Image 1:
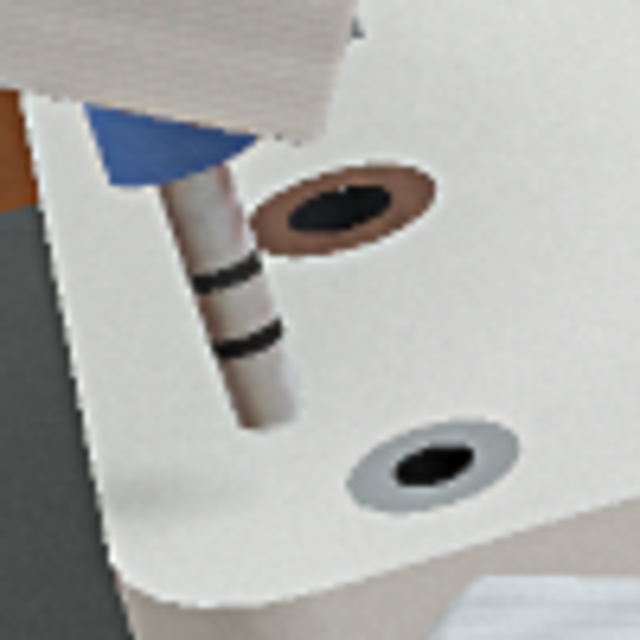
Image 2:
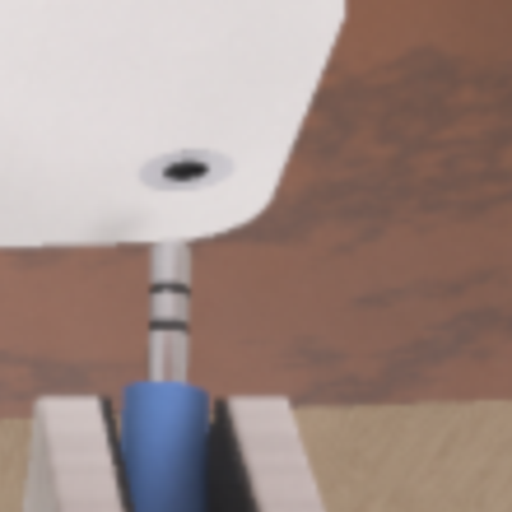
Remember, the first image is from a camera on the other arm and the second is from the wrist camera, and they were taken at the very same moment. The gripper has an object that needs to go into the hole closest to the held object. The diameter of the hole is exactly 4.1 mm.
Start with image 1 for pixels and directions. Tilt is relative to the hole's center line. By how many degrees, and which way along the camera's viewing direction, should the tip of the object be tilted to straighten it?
7.7° away from the camera
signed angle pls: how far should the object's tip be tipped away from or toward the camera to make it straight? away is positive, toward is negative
+7.7°
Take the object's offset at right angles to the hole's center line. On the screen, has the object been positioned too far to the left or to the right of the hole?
It has been positioned too far to the left.
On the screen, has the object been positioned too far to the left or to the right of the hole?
It has been positioned too far to the left.
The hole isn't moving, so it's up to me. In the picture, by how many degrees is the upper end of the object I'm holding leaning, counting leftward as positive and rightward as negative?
3.2°
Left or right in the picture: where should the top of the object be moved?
Right
